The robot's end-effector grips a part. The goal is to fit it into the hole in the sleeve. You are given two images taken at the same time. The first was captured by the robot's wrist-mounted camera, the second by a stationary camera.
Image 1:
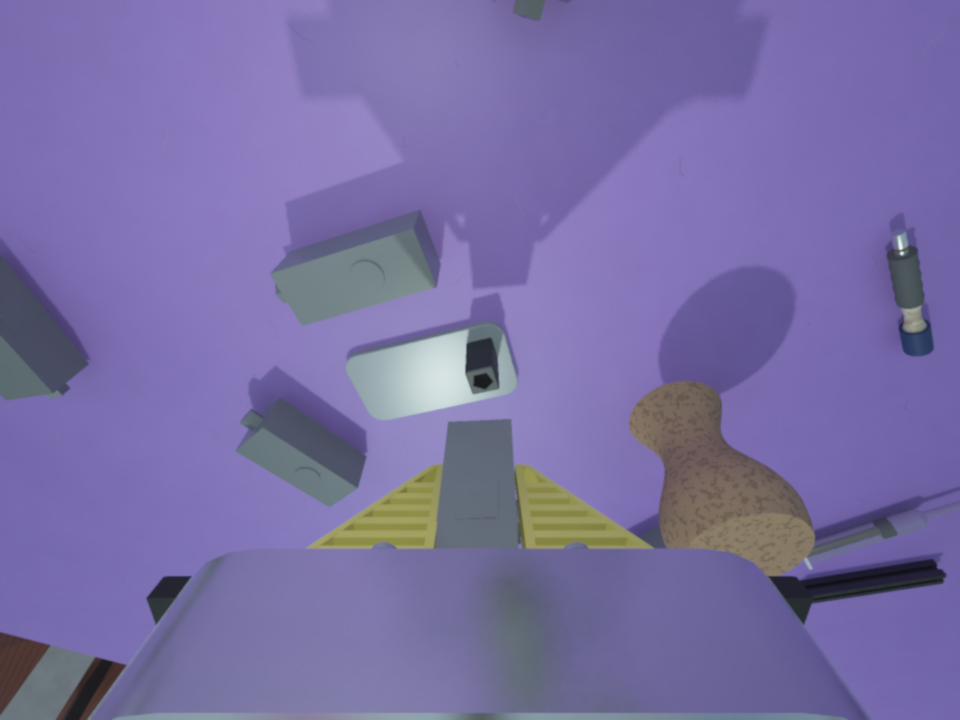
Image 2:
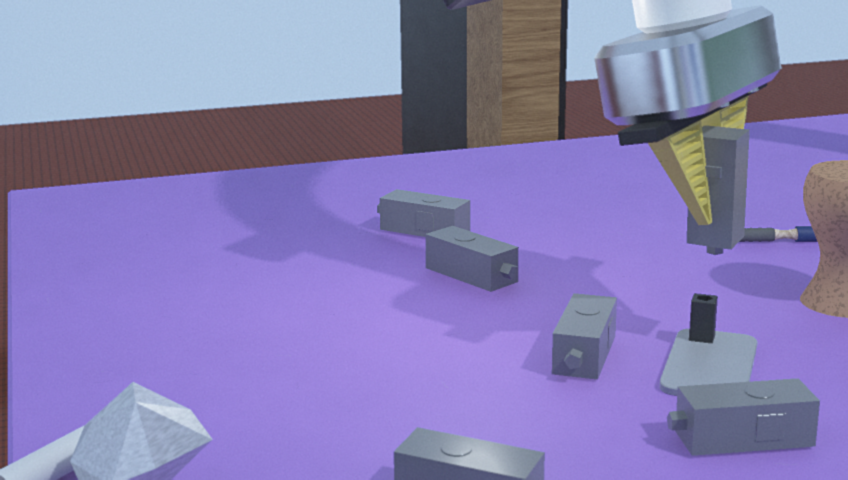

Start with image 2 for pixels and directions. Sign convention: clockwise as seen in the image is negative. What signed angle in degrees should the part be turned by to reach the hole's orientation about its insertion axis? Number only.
11
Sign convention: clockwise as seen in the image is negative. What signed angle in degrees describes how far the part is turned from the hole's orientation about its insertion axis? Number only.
-11
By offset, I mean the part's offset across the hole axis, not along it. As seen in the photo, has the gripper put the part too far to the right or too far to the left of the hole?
It has put it too far to the right.
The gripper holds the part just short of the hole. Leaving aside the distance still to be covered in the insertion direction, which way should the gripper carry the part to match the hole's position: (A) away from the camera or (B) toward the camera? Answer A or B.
A
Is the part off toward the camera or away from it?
toward
